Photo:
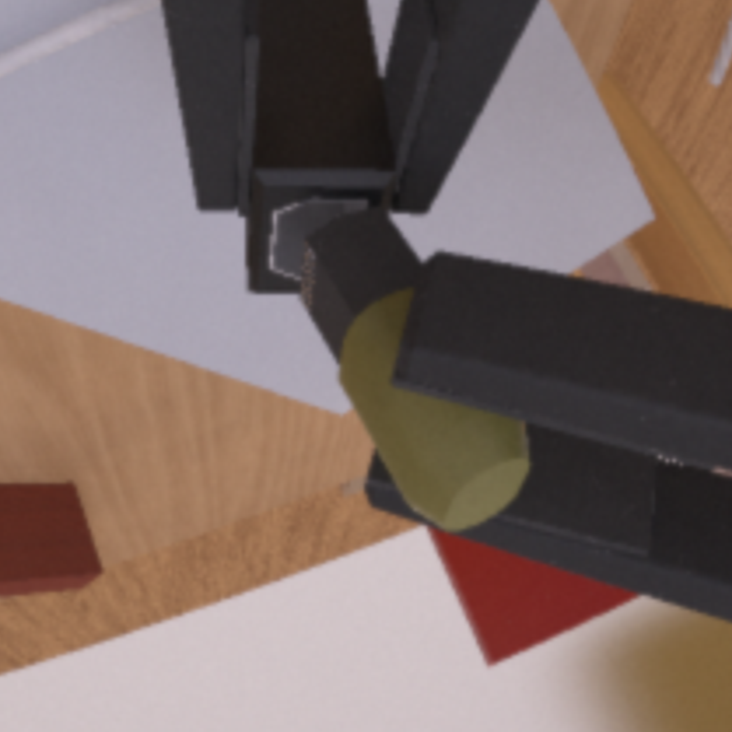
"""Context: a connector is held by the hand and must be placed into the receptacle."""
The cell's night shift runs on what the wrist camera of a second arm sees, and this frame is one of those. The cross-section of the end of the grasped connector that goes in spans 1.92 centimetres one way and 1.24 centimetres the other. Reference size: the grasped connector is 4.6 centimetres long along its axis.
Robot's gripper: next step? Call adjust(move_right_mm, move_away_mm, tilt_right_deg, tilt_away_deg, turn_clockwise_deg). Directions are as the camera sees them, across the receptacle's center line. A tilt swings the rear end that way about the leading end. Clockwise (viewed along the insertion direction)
adjust(-3.2, -0.4, -22, 4, -1)
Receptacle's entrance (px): (316, 241)
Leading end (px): (338, 258)
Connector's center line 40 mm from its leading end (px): (465, 462)
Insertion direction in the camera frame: [0.00, -0.86, 0.52]
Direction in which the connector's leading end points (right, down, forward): [-0.36, -0.73, 0.58]
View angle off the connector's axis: 53 degrees
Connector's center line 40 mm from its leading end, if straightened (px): (357, 498)
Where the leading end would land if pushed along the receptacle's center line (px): (336, 241)
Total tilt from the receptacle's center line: 22 degrees
